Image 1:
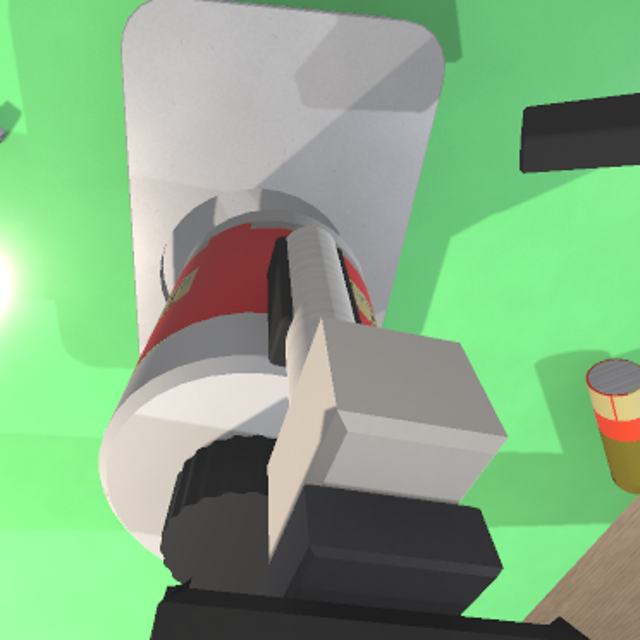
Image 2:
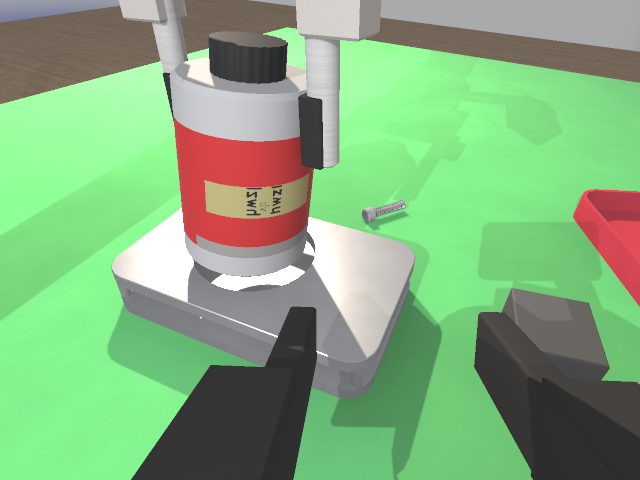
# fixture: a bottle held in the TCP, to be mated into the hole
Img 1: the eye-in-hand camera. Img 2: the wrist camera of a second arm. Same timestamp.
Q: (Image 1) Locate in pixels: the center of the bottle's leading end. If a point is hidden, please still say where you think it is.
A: (272, 297)

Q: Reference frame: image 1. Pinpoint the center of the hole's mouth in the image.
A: (255, 281)

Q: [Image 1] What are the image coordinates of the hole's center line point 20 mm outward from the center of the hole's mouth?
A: (256, 314)

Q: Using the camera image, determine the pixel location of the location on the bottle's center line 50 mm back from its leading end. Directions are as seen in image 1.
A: (264, 396)

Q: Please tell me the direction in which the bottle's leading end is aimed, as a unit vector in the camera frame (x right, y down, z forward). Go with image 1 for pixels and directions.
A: [0.05, -0.49, 0.87]

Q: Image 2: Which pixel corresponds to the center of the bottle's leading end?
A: (247, 242)

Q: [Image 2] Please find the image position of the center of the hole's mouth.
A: (255, 249)

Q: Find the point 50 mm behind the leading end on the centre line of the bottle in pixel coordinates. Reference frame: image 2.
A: (247, 144)

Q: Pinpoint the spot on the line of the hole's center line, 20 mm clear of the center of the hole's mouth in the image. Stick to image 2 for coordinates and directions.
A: (252, 216)

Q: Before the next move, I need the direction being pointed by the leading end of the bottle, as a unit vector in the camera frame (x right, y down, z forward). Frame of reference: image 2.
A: [-0.11, 0.82, 0.57]

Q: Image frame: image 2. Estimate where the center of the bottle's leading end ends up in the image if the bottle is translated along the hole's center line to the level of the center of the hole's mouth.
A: (248, 254)

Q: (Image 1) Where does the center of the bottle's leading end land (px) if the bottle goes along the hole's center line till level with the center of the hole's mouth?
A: (271, 284)

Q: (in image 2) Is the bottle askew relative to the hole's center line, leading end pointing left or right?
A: Left

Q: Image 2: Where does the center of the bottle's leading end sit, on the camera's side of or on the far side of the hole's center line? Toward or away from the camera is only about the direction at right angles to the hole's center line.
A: Camera's side

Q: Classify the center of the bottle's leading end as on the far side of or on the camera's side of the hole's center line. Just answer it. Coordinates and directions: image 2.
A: Camera's side

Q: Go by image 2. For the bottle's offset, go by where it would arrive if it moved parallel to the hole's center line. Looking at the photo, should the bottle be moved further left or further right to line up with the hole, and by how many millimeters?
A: Further right, 3.7 mm

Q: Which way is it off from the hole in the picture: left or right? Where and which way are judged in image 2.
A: Left

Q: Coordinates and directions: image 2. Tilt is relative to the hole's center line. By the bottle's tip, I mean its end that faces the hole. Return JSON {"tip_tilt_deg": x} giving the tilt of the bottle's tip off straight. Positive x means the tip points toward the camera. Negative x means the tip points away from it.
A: {"tip_tilt_deg": 2}

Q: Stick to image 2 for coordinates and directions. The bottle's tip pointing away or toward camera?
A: toward
